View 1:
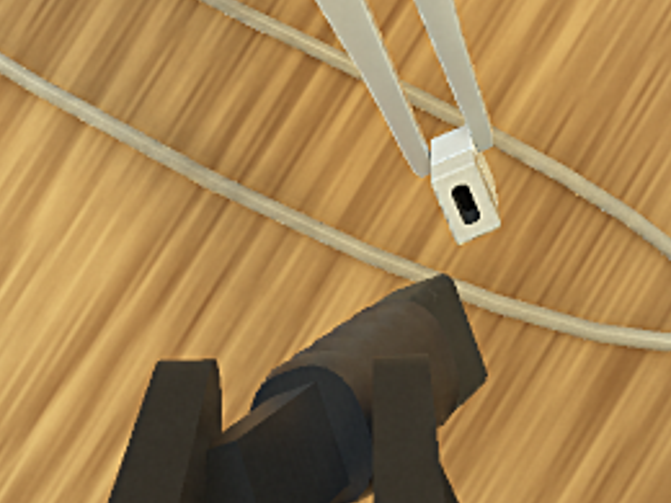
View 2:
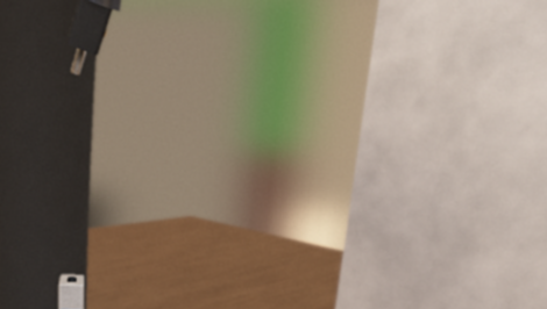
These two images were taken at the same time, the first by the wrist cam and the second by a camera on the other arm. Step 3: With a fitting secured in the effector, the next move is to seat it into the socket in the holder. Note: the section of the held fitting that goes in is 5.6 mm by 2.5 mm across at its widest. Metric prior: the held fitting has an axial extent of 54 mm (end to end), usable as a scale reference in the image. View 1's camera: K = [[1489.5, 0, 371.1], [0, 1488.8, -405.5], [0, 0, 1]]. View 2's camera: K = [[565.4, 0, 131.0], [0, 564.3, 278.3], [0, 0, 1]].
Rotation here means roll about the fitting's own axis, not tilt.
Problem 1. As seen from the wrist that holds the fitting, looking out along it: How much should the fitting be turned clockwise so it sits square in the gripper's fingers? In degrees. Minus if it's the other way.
22

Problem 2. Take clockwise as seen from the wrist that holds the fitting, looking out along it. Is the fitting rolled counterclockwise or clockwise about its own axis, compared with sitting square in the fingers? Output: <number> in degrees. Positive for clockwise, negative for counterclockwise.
-22
